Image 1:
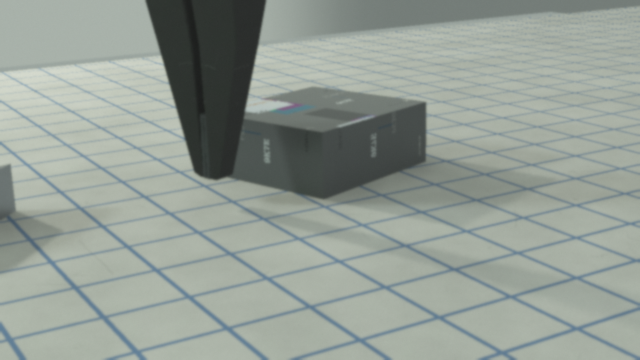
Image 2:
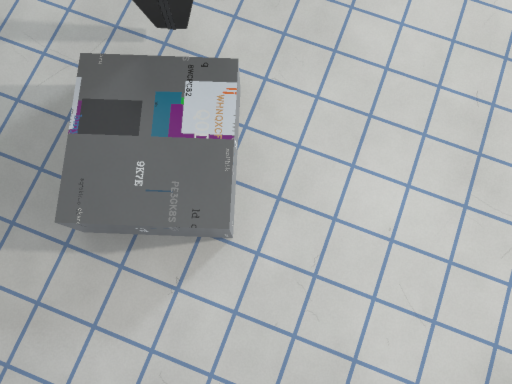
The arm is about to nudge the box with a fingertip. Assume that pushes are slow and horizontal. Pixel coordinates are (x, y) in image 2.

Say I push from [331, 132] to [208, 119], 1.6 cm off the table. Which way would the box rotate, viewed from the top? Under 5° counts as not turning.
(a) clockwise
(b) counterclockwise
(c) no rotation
b
